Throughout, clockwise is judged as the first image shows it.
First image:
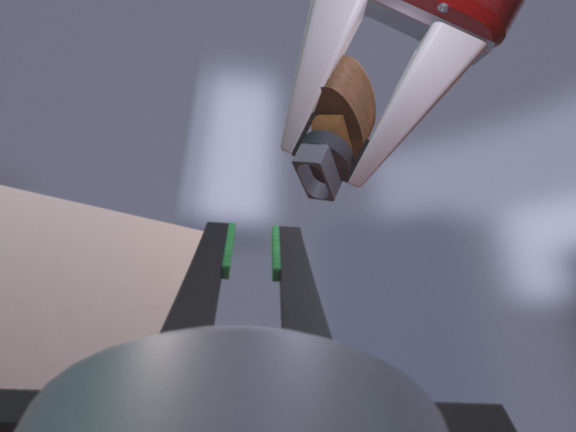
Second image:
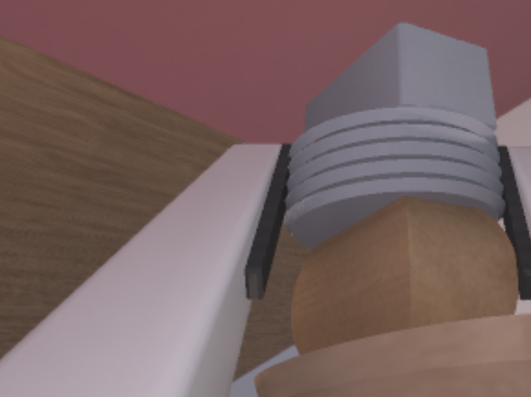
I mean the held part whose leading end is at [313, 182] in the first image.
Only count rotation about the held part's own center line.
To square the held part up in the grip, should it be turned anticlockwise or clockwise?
Clockwise
